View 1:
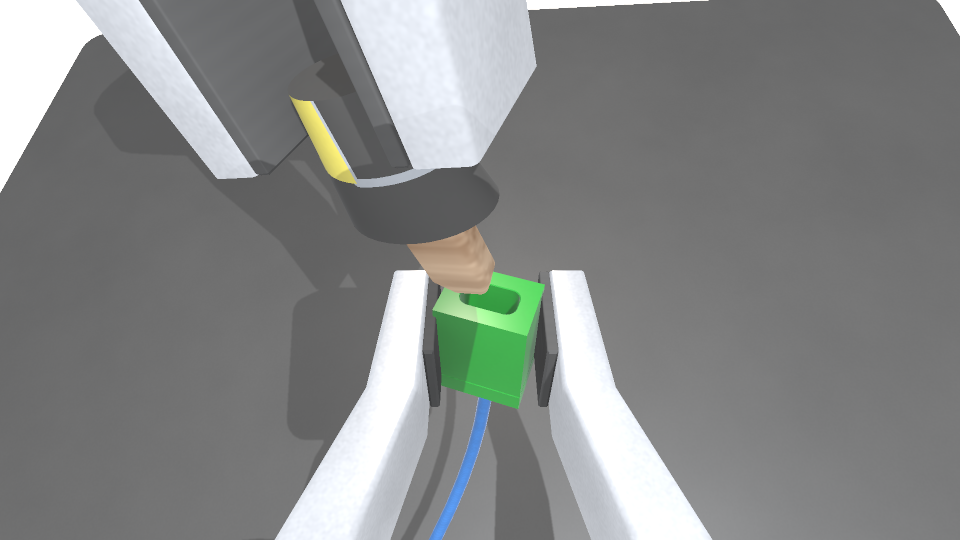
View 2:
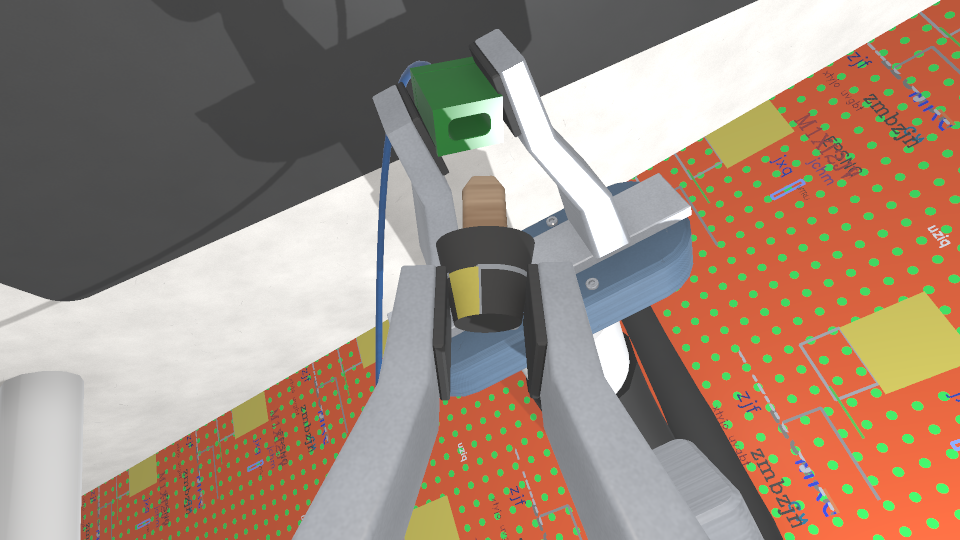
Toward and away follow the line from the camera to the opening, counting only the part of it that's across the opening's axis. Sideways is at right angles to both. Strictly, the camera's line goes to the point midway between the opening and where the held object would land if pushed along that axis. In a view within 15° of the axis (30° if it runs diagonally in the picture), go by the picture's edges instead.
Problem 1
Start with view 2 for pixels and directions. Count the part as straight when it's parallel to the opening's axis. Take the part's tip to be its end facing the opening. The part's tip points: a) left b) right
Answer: b
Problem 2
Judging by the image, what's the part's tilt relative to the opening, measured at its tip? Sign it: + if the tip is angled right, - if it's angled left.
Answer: 21°
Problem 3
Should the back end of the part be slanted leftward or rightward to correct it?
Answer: It should be slanted rightward.
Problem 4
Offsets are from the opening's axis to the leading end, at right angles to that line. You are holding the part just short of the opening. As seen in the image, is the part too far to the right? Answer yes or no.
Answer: No
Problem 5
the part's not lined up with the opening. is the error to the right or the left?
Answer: to the left
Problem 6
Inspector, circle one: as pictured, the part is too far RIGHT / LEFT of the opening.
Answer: Left
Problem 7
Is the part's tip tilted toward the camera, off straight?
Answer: Yes.
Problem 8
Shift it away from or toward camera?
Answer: Toward
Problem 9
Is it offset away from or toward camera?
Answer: Away
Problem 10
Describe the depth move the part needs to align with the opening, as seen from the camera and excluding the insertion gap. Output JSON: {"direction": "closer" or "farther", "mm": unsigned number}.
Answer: {"direction": "closer", "mm": 8.1}
